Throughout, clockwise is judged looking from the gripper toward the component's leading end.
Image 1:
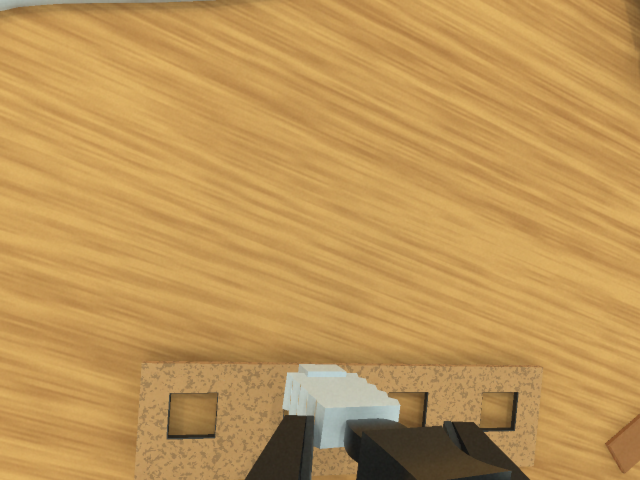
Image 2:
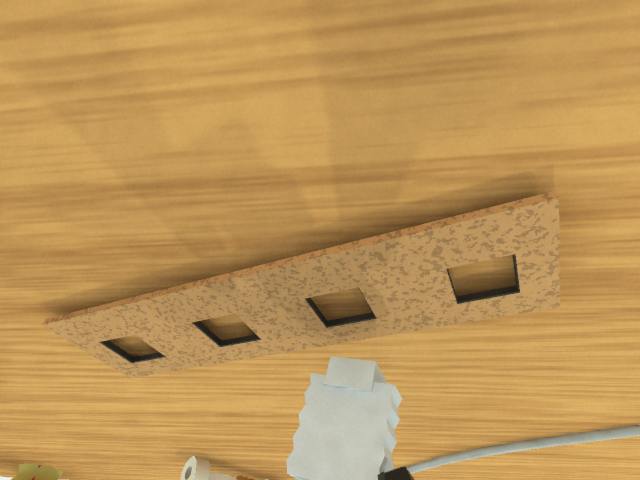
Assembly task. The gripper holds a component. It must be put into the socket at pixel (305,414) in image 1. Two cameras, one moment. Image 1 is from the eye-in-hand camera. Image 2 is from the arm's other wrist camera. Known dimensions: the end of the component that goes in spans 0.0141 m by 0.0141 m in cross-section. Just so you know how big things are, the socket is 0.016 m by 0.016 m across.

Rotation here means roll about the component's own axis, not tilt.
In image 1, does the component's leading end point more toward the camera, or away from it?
away
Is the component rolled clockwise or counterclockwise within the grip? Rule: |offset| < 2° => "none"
clockwise
